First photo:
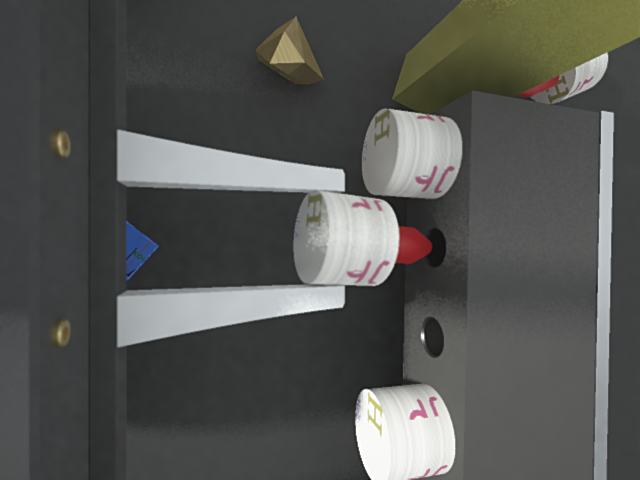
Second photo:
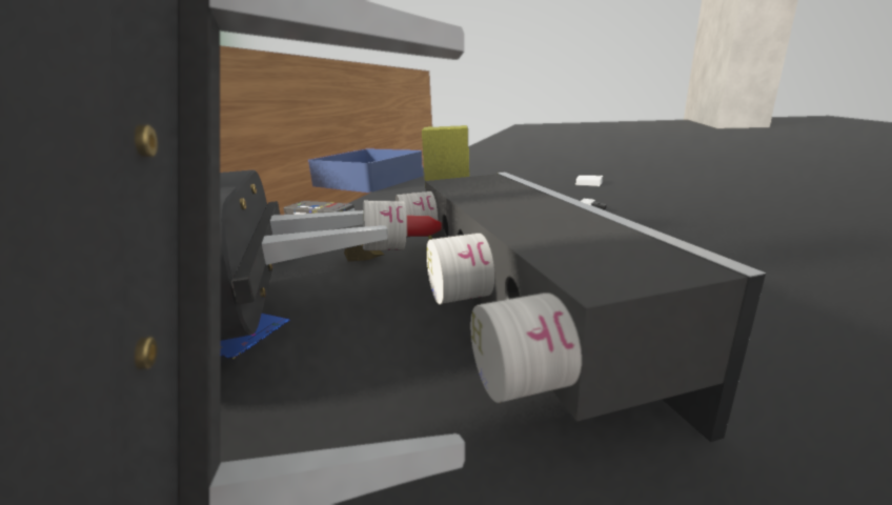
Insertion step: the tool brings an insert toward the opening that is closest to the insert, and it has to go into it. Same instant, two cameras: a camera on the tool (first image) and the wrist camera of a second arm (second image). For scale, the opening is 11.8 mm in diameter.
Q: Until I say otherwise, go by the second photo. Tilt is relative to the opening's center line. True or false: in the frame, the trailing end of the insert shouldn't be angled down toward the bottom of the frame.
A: False
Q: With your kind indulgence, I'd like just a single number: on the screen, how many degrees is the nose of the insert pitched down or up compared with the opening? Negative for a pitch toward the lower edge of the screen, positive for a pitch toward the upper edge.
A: -8°
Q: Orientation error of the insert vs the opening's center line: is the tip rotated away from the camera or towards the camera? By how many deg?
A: 1° towards
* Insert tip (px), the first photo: (426, 247)
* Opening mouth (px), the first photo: (434, 247)
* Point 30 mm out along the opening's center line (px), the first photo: (348, 245)
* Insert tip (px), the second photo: (440, 226)
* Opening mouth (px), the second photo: (445, 225)
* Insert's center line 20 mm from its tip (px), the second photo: (404, 225)
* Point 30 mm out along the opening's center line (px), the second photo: (391, 232)
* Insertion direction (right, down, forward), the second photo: [0.96, -0.13, 0.23]
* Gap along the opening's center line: 2.7 mm
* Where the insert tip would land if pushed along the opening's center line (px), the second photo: (445, 225)
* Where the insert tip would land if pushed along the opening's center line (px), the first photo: (434, 247)
